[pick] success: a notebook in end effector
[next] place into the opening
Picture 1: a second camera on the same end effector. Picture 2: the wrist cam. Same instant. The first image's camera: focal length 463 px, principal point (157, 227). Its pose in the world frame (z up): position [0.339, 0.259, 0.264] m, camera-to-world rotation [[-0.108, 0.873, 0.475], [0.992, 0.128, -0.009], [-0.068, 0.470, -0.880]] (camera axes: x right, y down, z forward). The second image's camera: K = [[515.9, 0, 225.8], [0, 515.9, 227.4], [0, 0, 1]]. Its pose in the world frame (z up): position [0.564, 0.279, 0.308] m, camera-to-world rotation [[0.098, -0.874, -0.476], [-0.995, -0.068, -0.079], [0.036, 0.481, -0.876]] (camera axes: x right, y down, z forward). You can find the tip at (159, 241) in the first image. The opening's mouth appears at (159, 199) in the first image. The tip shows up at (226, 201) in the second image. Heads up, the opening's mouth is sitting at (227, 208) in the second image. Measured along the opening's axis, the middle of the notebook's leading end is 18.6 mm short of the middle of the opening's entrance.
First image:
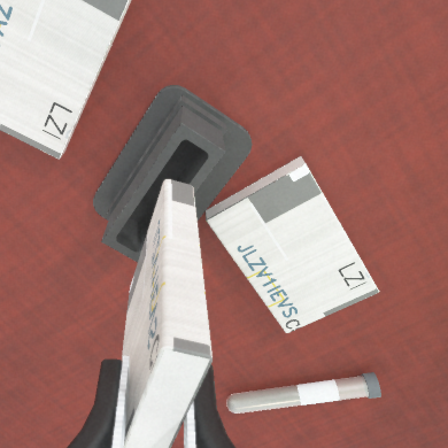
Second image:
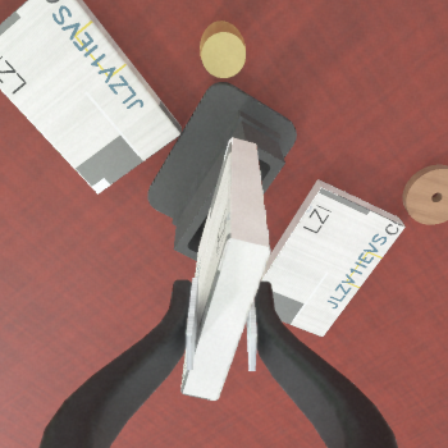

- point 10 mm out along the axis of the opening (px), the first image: (158, 208)
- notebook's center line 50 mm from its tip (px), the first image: (157, 309)
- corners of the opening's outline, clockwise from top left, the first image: (184, 137), (210, 154), (138, 254), (113, 240)
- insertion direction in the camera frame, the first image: [0.07, -0.47, 0.88]
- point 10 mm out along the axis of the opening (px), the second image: (228, 216)
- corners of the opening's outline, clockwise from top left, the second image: (248, 152), (272, 166), (208, 258), (185, 247)
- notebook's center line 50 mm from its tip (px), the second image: (224, 248)
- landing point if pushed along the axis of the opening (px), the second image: (225, 186)
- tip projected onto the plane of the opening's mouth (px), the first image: (161, 223)

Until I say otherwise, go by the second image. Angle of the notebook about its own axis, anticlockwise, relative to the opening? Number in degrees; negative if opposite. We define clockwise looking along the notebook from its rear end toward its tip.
+16.4

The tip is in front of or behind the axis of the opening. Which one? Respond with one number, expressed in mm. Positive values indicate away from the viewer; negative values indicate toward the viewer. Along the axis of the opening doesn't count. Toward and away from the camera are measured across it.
-13.7

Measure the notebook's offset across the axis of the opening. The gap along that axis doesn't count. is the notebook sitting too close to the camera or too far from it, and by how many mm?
too close to the camera, 13.7 mm

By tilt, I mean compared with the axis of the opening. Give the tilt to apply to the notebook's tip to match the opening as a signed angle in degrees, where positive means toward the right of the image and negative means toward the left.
-2.6°

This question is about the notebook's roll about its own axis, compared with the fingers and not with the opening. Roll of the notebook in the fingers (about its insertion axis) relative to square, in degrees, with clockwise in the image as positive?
14.1°

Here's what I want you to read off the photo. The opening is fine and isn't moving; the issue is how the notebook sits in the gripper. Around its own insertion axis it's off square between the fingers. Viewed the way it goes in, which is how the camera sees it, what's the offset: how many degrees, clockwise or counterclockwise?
14.1 degrees clockwise

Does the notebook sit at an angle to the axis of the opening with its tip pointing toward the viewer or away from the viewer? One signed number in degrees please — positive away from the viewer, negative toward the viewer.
+2.2

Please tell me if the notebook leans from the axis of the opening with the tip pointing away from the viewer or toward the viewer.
away

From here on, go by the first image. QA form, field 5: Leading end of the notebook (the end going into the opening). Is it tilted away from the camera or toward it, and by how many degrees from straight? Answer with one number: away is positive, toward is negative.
-1.7°

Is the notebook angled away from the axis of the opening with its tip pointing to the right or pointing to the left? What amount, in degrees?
left, 3.0 degrees

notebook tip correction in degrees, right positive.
3.0

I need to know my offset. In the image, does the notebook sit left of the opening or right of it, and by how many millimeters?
Right of it, 2.8 mm

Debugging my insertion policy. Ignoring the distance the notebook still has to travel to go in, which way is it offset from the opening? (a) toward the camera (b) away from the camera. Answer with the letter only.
b

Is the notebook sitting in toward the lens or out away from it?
out
